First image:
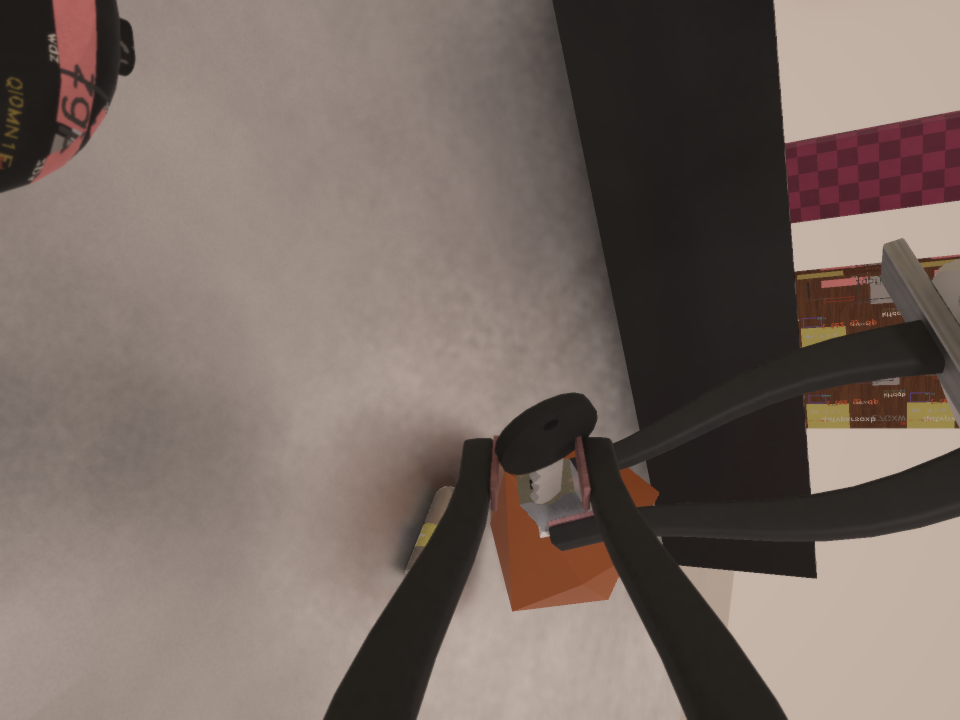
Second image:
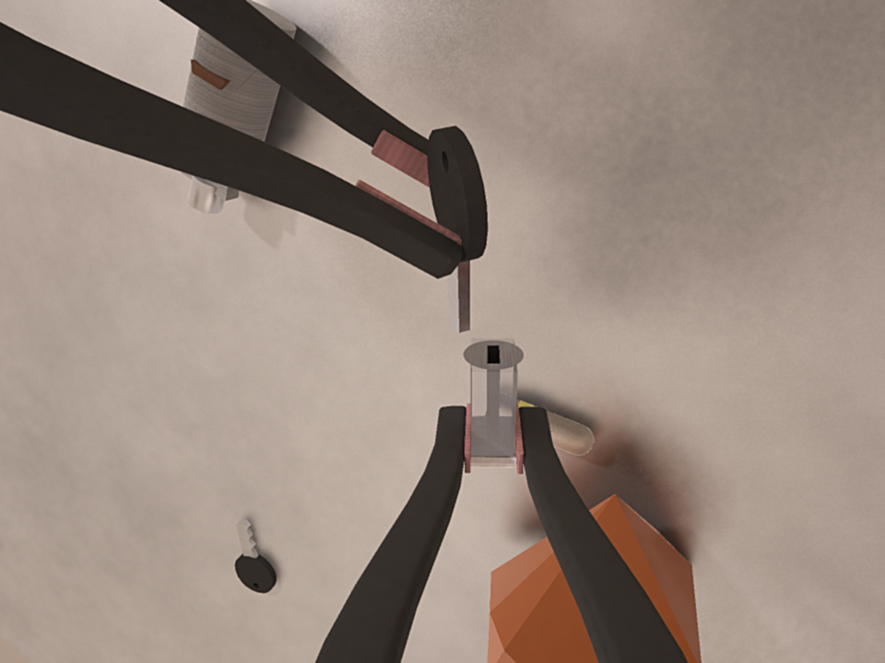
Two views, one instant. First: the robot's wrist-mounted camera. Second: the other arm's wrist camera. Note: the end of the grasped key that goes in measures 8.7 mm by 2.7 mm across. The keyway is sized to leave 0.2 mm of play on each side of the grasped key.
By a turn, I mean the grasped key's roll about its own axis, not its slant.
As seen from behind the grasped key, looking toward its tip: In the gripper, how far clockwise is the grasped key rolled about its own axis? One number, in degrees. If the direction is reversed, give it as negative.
-27
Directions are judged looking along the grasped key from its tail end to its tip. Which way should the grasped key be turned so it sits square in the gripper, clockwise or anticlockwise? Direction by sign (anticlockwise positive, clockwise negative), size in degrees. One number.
-27
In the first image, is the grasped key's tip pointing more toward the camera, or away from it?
Away
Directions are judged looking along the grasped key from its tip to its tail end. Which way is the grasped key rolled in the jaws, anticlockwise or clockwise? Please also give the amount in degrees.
Clockwise, 27°
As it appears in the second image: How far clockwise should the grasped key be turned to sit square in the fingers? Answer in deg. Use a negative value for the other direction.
27
